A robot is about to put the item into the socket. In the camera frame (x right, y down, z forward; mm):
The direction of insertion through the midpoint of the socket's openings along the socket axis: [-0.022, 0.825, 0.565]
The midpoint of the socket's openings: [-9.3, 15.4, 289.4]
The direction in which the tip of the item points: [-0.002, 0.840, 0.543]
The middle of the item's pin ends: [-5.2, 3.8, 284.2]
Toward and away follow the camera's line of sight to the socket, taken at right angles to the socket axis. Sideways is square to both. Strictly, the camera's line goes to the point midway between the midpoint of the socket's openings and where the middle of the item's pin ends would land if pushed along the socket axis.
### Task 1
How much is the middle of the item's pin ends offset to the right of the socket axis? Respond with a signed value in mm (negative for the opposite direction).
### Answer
4
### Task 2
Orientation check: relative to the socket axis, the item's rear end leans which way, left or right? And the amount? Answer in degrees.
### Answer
left, 1°
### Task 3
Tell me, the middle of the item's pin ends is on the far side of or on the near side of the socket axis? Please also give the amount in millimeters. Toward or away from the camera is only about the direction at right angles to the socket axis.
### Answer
far side, 2 mm
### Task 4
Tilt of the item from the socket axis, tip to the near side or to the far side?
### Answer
near side
